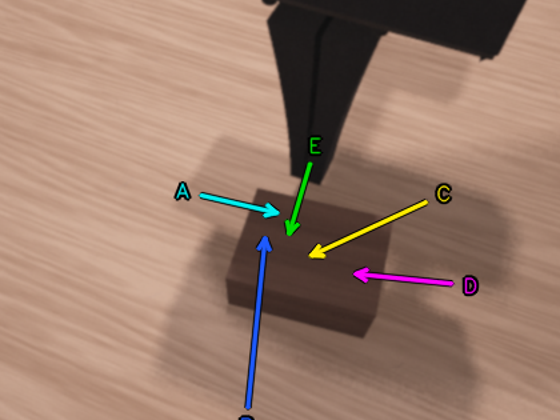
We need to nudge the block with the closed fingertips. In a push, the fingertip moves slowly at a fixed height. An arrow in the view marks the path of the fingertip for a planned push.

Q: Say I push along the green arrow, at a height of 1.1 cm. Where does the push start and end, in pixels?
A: From (310, 163) to (289, 233)

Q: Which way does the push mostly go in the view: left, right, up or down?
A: down

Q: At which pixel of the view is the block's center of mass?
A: (309, 262)

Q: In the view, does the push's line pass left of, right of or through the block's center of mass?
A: Left of it

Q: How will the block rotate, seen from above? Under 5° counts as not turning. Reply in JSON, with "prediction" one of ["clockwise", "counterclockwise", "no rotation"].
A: {"prediction": "counterclockwise"}
